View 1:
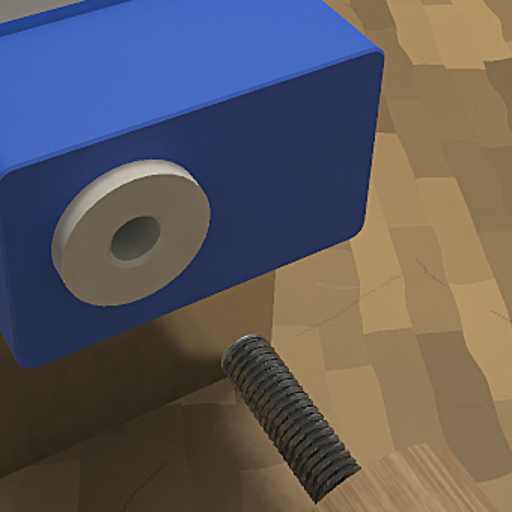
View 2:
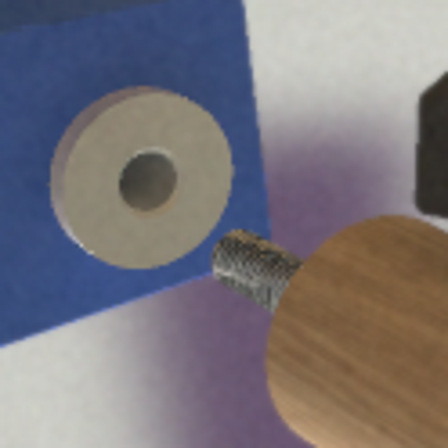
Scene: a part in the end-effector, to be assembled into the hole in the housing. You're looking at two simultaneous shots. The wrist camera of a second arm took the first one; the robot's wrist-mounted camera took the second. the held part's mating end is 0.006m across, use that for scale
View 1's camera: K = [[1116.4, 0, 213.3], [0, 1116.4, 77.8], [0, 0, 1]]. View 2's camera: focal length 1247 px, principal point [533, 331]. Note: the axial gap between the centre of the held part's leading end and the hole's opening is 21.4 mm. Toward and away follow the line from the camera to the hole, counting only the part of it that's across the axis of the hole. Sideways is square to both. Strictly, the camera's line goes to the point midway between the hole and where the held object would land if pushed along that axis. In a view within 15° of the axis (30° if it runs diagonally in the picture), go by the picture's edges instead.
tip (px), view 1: [243, 352]
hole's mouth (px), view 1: [138, 241]
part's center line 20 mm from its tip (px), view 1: [347, 498]
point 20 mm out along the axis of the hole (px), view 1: [218, 353]
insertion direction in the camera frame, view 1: [-0.49, -0.51, 0.70]
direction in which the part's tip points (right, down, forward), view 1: [-0.49, -0.55, 0.68]
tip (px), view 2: [236, 256]
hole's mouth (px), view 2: [151, 183]
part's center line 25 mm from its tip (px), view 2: [387, 341]
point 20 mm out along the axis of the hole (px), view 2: [248, 241]
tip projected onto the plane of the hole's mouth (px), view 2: [132, 192]
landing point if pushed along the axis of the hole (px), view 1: [154, 232]

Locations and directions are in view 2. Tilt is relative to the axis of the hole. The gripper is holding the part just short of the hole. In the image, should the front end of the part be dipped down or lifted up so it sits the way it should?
up

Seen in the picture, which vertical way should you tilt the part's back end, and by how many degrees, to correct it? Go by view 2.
Down, 1.7°

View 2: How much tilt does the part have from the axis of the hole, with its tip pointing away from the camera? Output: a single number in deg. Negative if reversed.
1.9

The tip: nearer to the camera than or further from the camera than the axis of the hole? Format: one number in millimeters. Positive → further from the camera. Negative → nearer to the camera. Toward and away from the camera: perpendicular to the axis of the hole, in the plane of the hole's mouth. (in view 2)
-1

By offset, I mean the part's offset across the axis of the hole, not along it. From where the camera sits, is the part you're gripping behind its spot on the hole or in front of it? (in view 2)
In front
